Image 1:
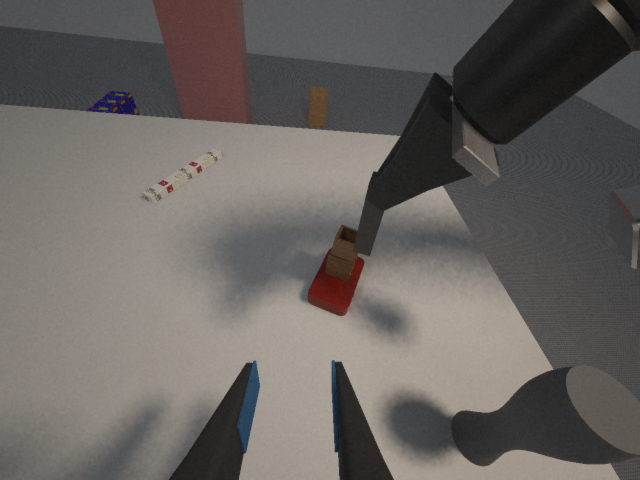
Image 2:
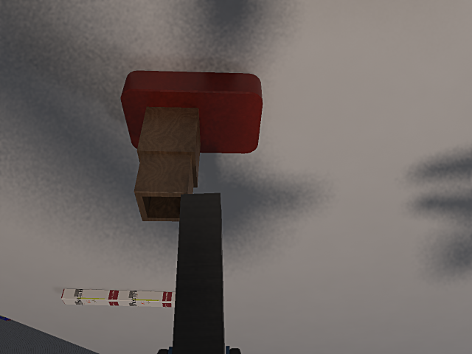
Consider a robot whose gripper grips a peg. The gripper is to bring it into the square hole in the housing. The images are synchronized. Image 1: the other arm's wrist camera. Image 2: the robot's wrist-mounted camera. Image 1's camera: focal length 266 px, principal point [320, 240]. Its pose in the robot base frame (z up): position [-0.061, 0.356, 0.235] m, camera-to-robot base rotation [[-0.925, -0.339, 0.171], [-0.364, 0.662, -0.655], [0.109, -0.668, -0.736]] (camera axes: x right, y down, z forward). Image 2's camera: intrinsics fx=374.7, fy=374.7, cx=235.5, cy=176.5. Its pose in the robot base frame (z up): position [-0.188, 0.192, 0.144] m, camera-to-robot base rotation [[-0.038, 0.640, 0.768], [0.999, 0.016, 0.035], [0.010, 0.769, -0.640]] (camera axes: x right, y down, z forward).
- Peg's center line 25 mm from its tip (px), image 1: [368, 229]
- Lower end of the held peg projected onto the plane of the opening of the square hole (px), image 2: [203, 185]
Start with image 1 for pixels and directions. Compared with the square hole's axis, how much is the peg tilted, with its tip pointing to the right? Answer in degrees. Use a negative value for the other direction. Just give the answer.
3
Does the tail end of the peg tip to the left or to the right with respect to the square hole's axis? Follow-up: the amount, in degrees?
3 deg left
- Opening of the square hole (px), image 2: [163, 207]
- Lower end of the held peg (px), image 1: [363, 247]
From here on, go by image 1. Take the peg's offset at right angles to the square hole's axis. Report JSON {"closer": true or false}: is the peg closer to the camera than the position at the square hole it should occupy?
{"closer": true}
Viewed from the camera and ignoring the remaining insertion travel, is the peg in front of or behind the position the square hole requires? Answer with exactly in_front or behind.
in_front
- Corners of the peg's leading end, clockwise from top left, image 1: [356, 239], [373, 244], [369, 256], [352, 251]
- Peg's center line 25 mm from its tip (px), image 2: [201, 259]
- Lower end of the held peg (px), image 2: [202, 204]
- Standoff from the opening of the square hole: 10 mm
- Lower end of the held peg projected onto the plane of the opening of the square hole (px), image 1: [360, 254]
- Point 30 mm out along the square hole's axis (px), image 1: [355, 213]
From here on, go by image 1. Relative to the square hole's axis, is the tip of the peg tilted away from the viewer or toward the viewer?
Away
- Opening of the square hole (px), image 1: [349, 235]
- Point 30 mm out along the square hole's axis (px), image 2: [155, 266]
